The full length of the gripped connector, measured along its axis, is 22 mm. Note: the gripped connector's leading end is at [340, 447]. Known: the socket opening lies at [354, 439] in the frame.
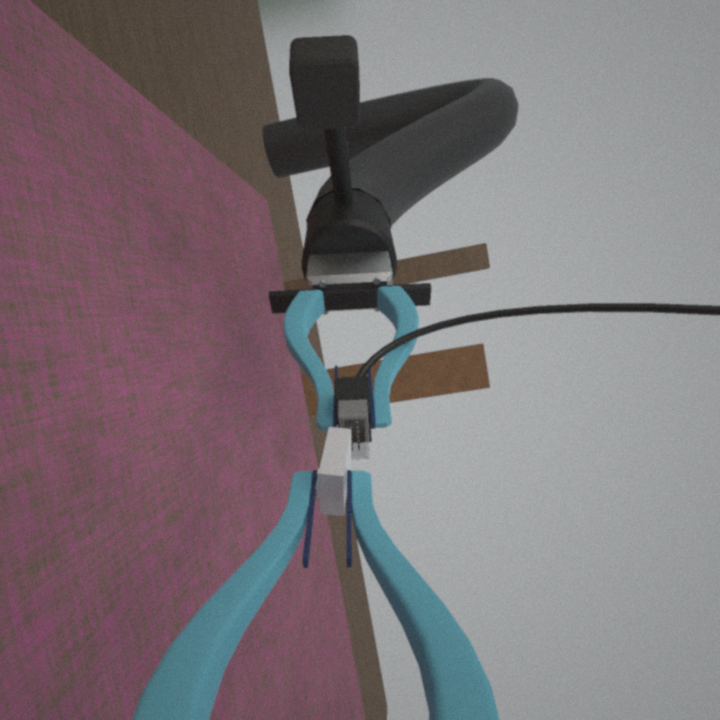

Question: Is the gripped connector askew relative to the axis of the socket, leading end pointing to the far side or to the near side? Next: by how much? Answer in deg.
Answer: near side, 0.5°
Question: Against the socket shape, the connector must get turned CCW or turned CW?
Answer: CCW
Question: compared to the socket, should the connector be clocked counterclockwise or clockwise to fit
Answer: counterclockwise
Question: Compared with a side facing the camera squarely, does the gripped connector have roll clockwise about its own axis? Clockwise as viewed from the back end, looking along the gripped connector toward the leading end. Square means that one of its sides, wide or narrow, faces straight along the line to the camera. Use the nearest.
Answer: no
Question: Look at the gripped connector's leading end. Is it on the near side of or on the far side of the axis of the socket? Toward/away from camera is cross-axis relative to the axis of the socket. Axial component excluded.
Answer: near side
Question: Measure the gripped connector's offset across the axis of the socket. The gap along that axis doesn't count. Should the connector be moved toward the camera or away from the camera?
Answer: away from the camera
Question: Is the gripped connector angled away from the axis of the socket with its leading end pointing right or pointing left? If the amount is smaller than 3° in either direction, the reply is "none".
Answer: right
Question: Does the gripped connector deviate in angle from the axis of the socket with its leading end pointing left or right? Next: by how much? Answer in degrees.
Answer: right, 8.5°
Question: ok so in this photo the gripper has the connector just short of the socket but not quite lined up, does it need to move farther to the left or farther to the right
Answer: farther to the right
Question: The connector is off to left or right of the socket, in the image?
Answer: Left
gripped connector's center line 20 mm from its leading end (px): [332, 491]
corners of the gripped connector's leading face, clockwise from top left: [329, 426], [351, 428], [350, 466], [330, 464]
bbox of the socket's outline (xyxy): [342, 419, 366, 458]
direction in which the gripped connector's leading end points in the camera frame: [0.11, -0.63, 0.76]
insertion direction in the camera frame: [-0.03, -0.63, 0.77]
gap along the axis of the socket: 8.0 mm
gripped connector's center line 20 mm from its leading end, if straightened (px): [340, 491]
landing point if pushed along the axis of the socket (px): [340, 432]
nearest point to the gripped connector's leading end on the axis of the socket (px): [355, 454]
